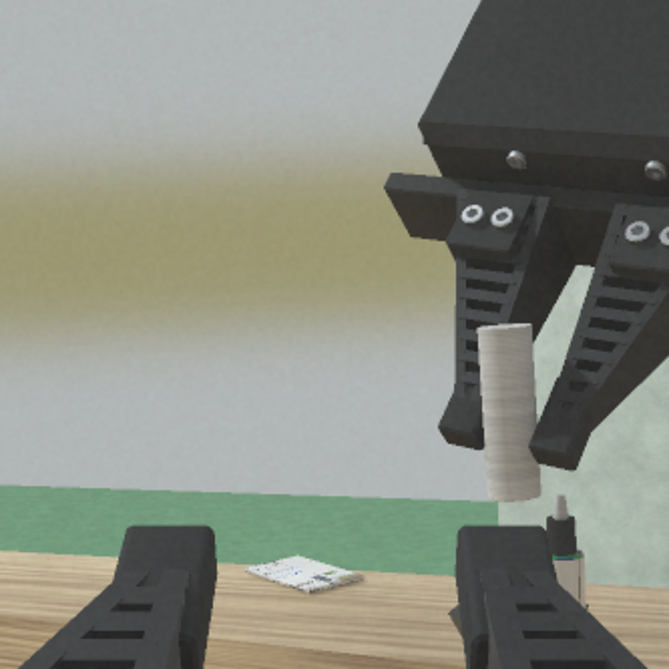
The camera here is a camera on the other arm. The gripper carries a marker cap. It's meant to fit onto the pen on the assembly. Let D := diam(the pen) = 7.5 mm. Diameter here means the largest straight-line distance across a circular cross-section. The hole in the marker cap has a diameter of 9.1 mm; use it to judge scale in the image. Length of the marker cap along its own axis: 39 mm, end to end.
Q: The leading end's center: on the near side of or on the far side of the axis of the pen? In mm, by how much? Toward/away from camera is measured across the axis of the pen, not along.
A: Hard to tell from this view: somewhere between 25.0 mm to the near side and 15.0 mm to the near side. A closer look or another angle would help.

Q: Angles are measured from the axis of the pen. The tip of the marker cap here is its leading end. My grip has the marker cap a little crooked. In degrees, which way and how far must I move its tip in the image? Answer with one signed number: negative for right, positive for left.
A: 2°

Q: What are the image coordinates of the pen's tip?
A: x=560, y=494

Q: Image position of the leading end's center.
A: x=514, y=496

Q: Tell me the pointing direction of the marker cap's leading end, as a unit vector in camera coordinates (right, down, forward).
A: [0.08, 0.99, 0.14]

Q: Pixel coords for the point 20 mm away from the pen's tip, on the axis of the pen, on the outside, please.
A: x=559, y=412

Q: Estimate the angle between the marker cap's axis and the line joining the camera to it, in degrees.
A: 78

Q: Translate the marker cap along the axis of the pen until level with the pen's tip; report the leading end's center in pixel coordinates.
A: x=515, y=513

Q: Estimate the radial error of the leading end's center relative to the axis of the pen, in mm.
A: 22.9
